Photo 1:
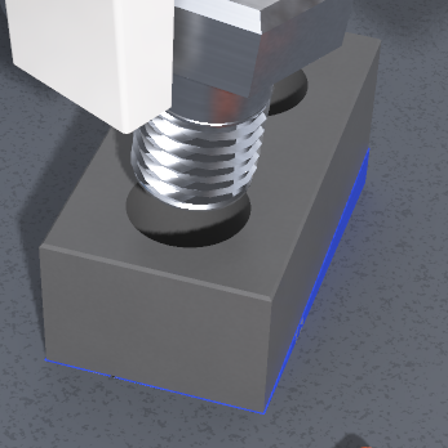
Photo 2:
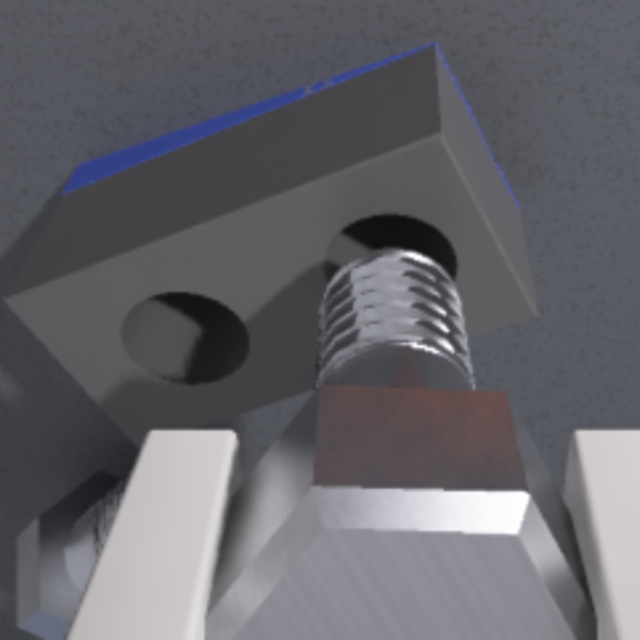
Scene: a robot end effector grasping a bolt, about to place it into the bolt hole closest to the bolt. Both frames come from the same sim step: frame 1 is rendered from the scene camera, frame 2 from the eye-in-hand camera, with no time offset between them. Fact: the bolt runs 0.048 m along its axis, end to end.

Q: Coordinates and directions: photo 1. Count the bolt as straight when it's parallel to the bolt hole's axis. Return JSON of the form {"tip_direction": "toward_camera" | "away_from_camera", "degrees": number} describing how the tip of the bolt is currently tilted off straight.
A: {"tip_direction": "away_from_camera", "degrees": 9}

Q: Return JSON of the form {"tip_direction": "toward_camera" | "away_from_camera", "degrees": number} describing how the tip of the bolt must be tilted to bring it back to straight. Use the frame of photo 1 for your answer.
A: {"tip_direction": "toward_camera", "degrees": 9}

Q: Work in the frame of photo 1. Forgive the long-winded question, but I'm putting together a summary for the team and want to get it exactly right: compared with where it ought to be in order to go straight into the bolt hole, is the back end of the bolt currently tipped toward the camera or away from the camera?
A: Toward

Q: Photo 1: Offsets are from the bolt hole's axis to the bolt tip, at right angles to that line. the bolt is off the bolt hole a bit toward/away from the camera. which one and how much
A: toward, 1 mm

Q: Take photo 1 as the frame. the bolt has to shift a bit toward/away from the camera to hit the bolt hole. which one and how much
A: away, 1 mm

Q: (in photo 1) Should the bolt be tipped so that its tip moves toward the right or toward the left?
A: Its tip should move toward the right.

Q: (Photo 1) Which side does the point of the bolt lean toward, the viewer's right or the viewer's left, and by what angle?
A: The viewer's left, 6°
